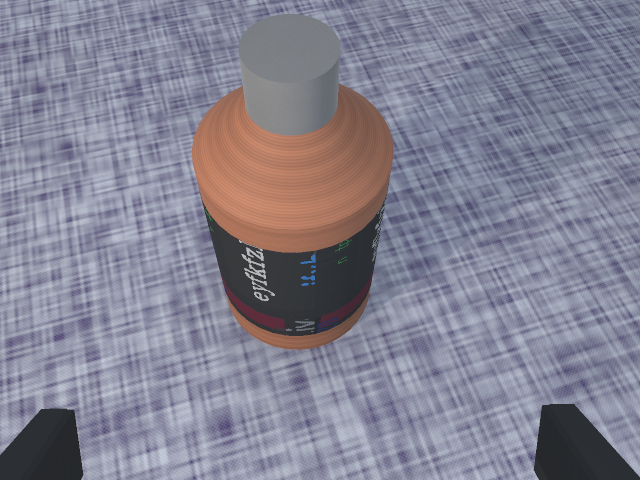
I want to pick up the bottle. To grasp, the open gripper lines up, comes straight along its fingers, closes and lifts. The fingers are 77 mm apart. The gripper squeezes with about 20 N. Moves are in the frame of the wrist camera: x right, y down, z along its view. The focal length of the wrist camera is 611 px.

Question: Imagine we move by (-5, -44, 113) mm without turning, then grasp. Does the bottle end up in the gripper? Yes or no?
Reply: Yes
